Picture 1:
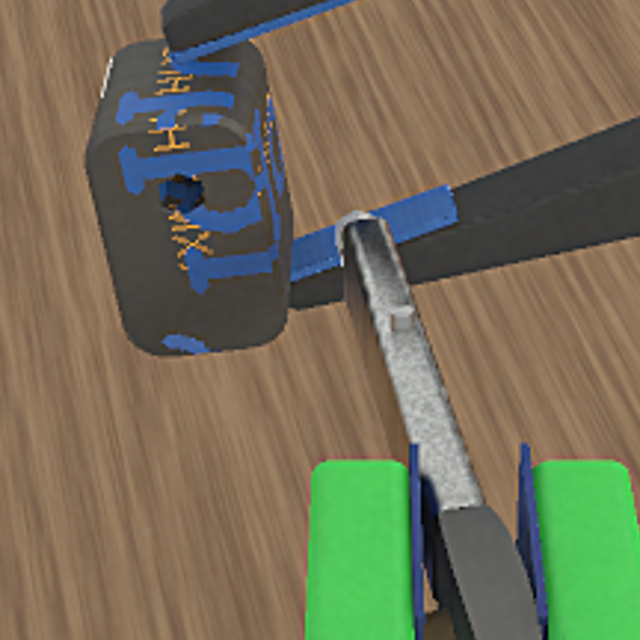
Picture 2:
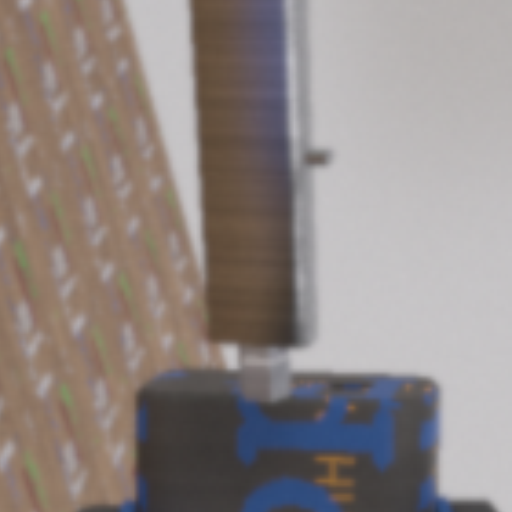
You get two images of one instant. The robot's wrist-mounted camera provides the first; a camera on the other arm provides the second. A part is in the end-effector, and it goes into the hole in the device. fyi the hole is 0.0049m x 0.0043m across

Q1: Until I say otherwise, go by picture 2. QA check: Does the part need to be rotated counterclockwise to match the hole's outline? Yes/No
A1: Yes
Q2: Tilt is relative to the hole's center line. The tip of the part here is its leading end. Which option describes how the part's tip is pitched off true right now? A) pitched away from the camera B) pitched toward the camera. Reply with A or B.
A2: A
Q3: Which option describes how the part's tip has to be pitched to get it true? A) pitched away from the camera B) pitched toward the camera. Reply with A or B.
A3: B
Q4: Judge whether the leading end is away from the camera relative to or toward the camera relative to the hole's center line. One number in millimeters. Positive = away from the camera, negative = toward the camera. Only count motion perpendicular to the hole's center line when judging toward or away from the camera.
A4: -15.5
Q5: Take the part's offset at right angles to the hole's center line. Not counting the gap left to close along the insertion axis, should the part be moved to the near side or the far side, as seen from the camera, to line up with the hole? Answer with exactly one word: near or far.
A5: far
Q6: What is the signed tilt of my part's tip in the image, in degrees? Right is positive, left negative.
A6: 2°
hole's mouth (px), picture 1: [181, 195]
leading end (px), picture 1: [355, 228]
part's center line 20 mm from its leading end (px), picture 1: [399, 364]
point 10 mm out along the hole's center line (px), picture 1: [170, 260]
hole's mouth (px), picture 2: [348, 385]
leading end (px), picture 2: [265, 393]
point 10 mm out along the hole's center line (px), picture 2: [350, 279]
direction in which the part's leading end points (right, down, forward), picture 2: [0.04, 0.91, 0.40]
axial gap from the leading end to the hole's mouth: 1.6 mm
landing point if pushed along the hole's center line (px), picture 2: [265, 411]
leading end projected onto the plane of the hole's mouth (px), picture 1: [355, 218]
